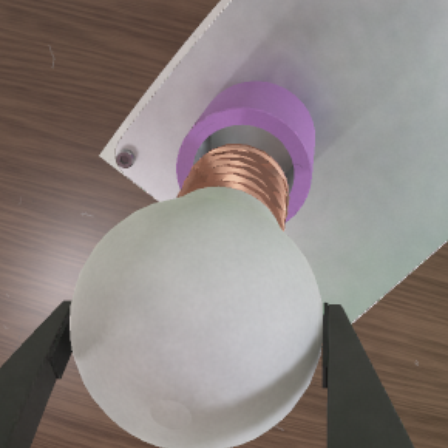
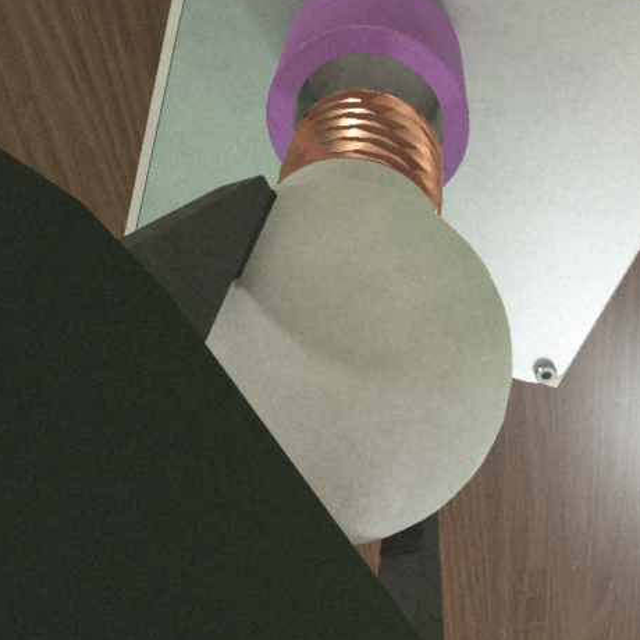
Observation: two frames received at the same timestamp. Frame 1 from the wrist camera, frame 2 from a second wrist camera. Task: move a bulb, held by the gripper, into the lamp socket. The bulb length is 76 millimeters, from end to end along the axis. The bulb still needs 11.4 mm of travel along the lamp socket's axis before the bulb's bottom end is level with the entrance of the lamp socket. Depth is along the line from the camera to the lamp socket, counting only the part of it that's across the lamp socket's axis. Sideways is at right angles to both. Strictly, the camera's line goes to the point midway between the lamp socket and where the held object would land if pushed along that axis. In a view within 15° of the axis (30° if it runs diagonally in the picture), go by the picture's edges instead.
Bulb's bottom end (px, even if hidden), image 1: (238, 190)
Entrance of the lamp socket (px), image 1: (243, 173)
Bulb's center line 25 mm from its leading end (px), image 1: (222, 240)
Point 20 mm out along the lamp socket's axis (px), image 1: (231, 204)
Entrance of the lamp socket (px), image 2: (369, 127)
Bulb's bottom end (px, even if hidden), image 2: (368, 157)
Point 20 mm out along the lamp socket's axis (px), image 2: (364, 179)
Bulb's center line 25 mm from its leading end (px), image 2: (354, 235)
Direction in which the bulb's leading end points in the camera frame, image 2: [-0.07, -0.63, 0.78]
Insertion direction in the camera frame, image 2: [-0.10, -0.62, 0.78]
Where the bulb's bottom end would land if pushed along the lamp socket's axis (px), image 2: (370, 129)
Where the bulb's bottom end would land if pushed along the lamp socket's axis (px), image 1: (244, 173)
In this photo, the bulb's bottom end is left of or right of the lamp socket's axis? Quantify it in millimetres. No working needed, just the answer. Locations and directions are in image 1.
0.4 mm right
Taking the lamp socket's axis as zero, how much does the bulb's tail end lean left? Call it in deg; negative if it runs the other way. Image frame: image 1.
-1
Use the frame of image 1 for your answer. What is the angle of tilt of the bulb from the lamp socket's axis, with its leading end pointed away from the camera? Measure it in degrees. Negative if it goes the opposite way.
-2
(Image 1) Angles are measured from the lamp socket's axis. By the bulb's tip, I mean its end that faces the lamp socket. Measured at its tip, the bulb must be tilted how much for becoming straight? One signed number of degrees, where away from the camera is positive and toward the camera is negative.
+2°
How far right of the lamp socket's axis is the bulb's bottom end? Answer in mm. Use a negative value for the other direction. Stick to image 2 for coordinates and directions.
0.2
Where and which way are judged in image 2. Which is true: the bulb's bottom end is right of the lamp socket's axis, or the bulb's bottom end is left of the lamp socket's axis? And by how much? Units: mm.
0.2 mm right
